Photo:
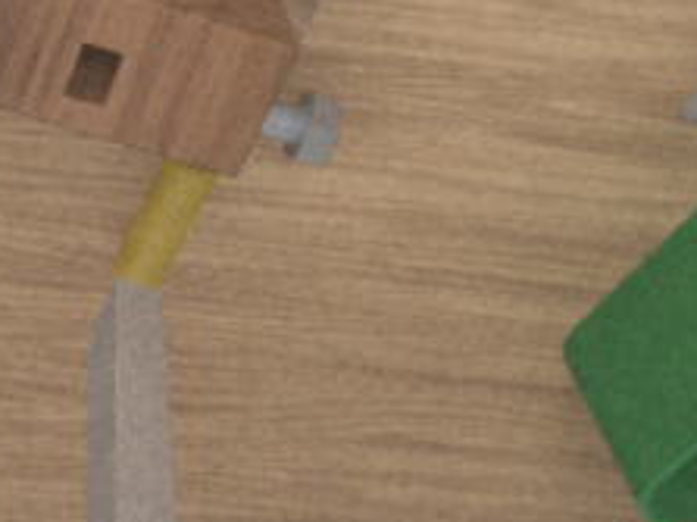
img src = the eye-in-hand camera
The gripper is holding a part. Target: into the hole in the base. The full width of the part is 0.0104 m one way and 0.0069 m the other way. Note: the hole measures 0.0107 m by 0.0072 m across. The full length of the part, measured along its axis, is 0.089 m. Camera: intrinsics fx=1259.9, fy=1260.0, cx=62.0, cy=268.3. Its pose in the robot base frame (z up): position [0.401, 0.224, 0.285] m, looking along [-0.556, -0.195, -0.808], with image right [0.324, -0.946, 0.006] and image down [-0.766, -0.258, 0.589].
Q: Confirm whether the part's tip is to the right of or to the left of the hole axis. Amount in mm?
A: Right, 2.4 mm
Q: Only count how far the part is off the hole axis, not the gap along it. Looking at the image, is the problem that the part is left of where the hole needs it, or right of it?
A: It's right of it.
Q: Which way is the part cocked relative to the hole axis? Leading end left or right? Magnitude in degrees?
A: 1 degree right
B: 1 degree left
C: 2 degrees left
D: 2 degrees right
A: D
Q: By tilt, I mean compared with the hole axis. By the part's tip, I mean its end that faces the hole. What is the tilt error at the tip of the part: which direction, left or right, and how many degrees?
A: Right, 2°
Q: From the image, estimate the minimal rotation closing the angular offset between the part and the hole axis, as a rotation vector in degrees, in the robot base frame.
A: [3, -3, 0]
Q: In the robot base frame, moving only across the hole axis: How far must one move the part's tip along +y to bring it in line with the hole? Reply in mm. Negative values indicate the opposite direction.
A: 4.4
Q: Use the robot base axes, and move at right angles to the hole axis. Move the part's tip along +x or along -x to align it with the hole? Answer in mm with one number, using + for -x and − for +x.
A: -4.3
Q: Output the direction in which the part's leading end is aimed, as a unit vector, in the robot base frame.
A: [-0.05, -0.06, -1.00]
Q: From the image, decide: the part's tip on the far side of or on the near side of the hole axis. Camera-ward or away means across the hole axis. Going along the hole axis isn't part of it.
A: Far side
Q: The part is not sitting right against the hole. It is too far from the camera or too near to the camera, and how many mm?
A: Too far from the camera, by 5.7 mm.
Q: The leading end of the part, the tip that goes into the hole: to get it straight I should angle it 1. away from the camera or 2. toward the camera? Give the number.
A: 2
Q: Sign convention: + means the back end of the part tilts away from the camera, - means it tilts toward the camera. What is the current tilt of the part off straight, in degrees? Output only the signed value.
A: -4
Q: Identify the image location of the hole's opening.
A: (93, 76)
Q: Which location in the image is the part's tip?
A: (124, 315)
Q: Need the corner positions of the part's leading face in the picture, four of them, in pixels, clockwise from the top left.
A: (113, 277), (162, 292), (135, 352), (87, 337)
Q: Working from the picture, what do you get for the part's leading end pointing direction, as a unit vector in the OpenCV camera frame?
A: [0.03, -0.53, 0.85]
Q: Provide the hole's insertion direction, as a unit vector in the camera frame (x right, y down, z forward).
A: [-0.01, -0.59, 0.81]
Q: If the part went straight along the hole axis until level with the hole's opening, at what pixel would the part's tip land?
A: (109, 105)
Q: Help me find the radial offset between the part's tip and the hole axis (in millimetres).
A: 6.2 mm
